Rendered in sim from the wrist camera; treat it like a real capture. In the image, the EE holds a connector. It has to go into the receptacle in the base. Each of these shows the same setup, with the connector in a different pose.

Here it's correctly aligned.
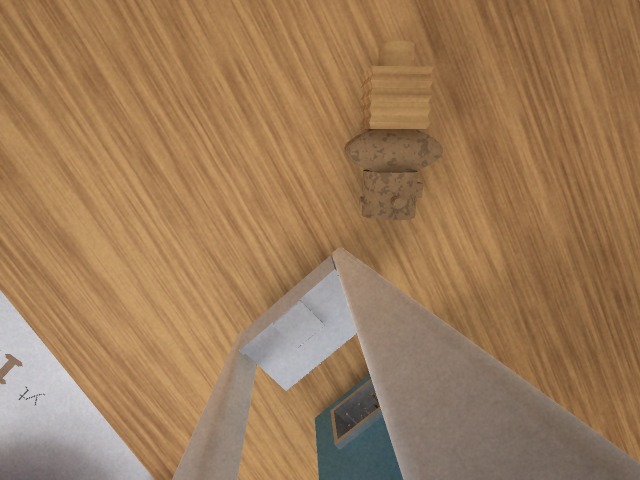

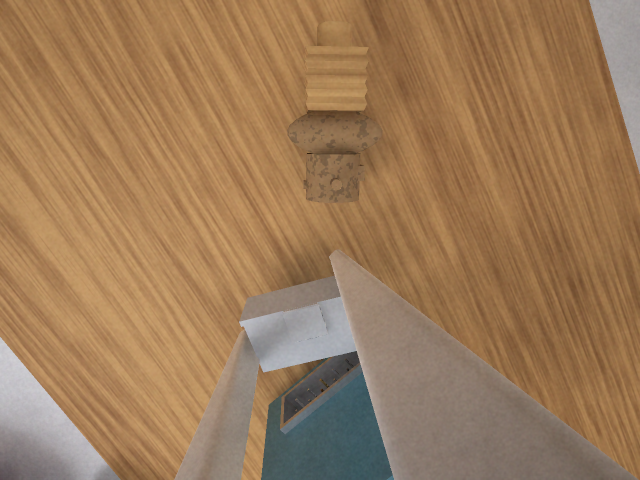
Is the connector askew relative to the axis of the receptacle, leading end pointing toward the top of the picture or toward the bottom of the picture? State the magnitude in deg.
21 degrees down
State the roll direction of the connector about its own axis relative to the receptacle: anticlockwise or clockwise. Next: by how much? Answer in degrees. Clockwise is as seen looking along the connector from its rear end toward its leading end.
7 degrees clockwise
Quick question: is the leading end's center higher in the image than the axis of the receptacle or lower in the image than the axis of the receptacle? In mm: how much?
6 mm higher
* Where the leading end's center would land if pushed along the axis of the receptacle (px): (338, 365)

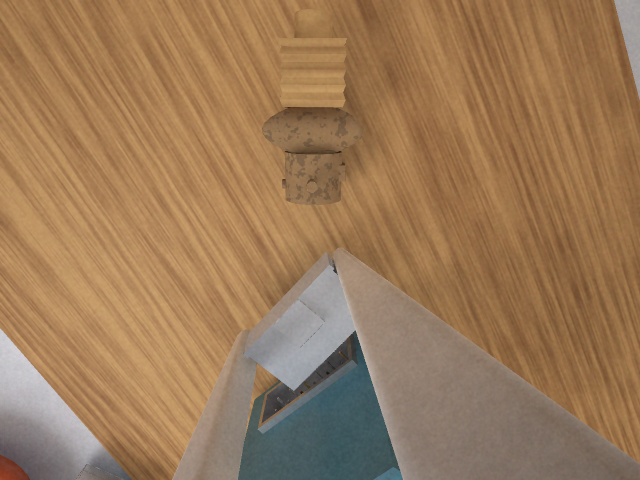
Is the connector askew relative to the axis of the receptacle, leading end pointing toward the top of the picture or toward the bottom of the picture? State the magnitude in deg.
5 degrees up
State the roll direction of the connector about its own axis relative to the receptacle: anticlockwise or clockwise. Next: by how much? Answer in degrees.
5 degrees anticlockwise
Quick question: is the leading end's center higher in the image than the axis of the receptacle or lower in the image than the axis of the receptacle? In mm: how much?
16 mm higher
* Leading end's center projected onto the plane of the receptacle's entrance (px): (341, 349)

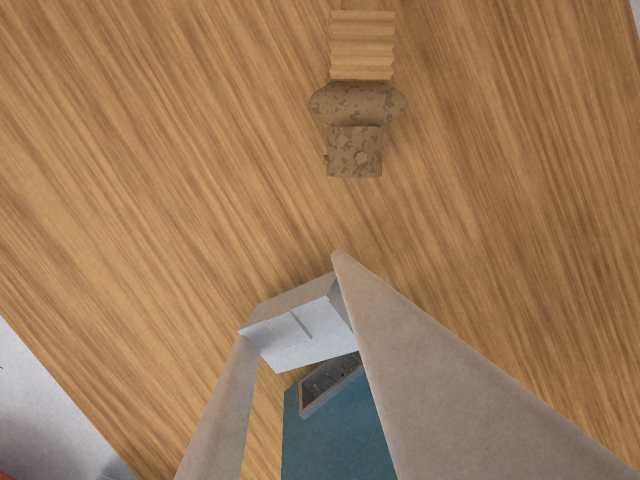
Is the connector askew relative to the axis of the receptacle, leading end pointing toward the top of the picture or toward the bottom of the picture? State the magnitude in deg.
6 degrees down
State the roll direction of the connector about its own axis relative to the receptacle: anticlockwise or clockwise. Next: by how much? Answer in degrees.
29 degrees clockwise
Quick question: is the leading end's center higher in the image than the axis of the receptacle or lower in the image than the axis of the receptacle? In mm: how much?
1 mm lower
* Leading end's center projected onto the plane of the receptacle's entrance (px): (339, 362)

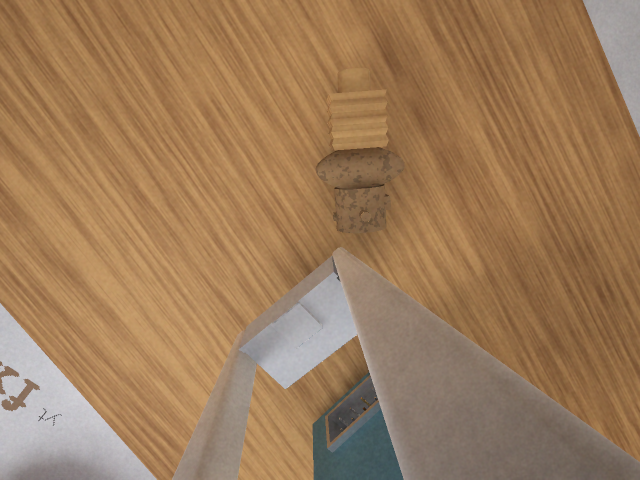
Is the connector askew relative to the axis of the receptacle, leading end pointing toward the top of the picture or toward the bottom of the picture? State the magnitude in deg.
3 degrees down
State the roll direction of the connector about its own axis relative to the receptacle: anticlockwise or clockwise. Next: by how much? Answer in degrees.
4 degrees clockwise
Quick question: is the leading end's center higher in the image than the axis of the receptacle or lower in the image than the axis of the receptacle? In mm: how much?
5 mm higher
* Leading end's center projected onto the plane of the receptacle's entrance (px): (384, 392)
